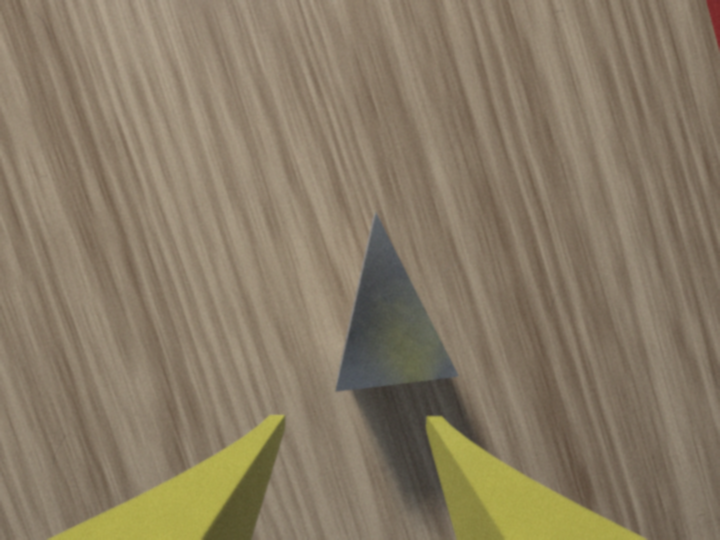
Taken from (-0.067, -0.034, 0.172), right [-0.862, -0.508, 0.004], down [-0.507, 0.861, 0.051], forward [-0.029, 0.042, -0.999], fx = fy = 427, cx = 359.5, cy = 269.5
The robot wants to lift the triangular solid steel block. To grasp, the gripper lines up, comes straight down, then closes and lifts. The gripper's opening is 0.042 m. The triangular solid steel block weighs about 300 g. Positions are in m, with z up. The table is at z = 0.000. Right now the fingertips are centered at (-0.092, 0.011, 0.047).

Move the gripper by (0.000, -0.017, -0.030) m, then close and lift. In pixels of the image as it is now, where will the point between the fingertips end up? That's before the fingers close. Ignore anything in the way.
(379, 350)

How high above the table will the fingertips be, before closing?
0.017 m

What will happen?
A finger hits the triangular solid steel block on the way in.

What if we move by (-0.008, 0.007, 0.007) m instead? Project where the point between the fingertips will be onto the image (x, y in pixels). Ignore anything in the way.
(367, 466)

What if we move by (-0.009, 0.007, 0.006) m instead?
(370, 467)

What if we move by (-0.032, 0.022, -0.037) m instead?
(398, 470)

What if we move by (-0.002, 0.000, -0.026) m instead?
(361, 395)
